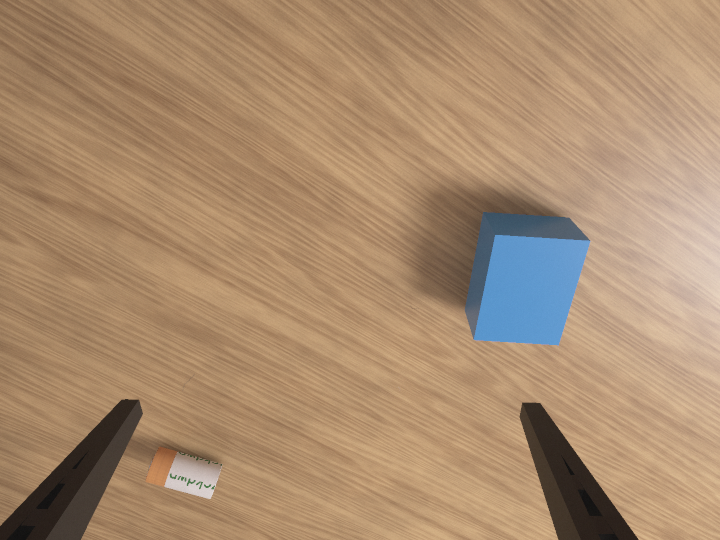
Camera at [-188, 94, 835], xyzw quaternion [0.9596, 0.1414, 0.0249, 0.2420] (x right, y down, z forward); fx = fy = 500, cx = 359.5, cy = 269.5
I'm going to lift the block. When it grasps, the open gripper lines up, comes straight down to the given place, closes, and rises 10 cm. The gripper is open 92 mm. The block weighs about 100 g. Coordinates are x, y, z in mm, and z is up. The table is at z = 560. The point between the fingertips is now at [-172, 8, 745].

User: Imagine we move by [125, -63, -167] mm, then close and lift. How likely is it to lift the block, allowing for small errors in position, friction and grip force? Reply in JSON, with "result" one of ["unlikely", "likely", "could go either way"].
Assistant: {"result": "unlikely"}

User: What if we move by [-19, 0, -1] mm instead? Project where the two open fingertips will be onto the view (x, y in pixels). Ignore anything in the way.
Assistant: [65, 386] and [447, 389]

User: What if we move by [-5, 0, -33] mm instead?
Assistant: [169, 323] and [475, 325]

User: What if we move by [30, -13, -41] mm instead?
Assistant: [279, 367] and [556, 369]

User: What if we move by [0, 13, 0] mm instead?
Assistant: [145, 365] and [546, 367]

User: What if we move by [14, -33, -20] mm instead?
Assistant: [205, 445] and [501, 448]

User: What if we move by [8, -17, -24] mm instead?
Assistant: [196, 396] and [501, 399]

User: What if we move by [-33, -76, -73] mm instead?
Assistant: [119, 394] and [330, 396]
